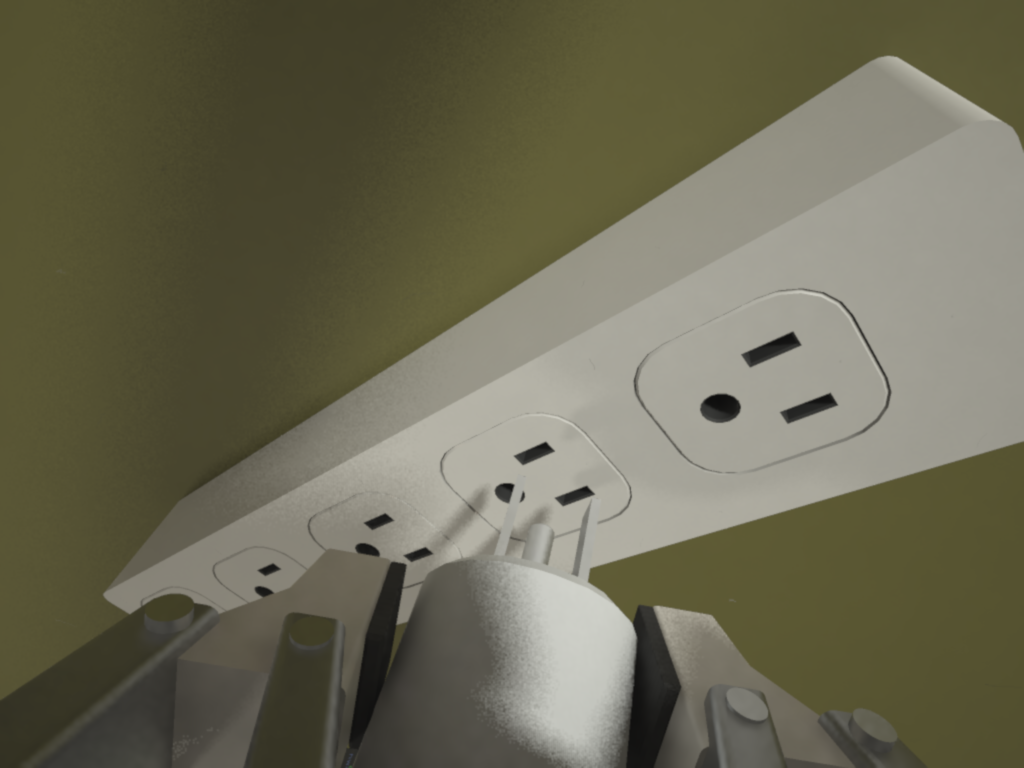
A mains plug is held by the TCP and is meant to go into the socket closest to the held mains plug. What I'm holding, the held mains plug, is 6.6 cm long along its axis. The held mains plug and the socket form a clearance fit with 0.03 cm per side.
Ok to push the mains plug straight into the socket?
Not yet. Tilt the mains plug's rear end 2° right and 5° toward the camera, pivoting on its leading end. Turn it 40° clockwise, as seen from its rear end. Shift the mains plug 4 mm left and 4 mm away from the camera. Then push it straight in.
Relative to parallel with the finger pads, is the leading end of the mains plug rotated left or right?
right
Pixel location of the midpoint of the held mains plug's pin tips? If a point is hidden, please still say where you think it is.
[549, 512]
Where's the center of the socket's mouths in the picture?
[533, 484]
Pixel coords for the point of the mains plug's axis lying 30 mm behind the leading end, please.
[507, 690]
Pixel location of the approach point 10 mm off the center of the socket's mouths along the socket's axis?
[524, 526]
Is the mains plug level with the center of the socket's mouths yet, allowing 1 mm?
no
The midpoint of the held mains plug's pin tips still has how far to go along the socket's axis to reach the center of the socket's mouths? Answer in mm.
9 mm
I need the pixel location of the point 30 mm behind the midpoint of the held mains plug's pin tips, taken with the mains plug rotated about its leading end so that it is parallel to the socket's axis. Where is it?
[517, 684]
